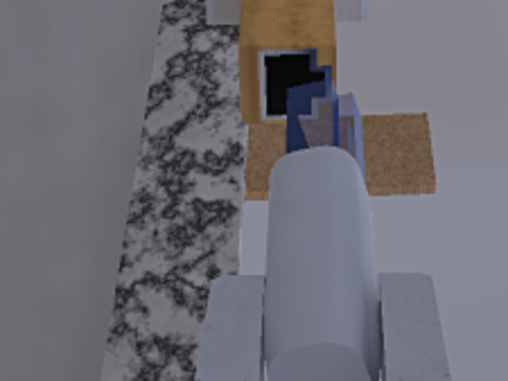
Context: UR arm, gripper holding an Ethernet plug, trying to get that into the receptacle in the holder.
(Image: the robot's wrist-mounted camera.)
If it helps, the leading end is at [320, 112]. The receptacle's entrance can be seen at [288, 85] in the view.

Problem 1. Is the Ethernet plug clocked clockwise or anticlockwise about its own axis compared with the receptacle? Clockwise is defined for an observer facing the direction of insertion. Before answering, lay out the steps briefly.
Across its leading end, its midline runs from [291, 119] to [349, 106]
Matched to the receptacle, that would run from [290, 113] to [350, 112]
So it's rolled about 15° anticlockwise
=> Anticlockwise
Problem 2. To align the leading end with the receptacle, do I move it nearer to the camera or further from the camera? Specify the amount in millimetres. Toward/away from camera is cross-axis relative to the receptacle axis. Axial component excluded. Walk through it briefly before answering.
Leading end at [320, 112], receptacle at [288, 85]
Gap along the axis ≈ 5.2 mm
Pushed straight in, it lands at [319, 88]
Its miss has a component of 4.5 px further from the camera
Scale that way ≈ 5.14 px/mm
Offset = 4.5 / 5.14 = 0.9 mm
=> Nearer, 0.9 mm
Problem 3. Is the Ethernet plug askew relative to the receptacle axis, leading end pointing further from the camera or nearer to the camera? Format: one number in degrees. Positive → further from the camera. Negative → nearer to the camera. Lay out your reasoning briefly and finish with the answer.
Leading end at [320, 112]
30 mm back along its center line: [322, 281]
If it were straight, that would be at [328, 287]
The difference has a component of 6.6 px nearer to the camera
At about 5.68 px/mm, that's 6.6 / 5.68 = 1.2 mm
Its tail end leans asin(1.2 / 30) = 2° that way, so its leading end points further from the camera
=> 2
